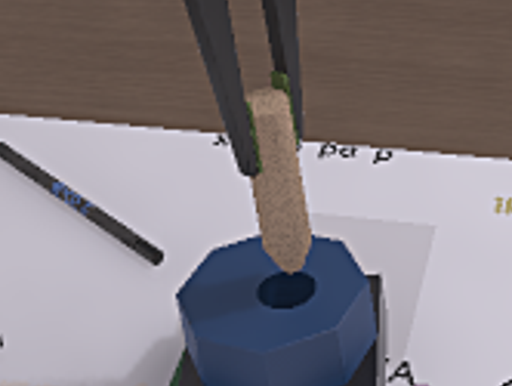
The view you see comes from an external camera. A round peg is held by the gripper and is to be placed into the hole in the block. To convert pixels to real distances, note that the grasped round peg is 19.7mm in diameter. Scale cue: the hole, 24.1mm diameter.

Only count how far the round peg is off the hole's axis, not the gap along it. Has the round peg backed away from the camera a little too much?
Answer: Yes
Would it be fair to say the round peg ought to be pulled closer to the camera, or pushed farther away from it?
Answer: pulled
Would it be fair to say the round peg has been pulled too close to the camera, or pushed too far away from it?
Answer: pushed
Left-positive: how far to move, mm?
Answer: 3.8 mm
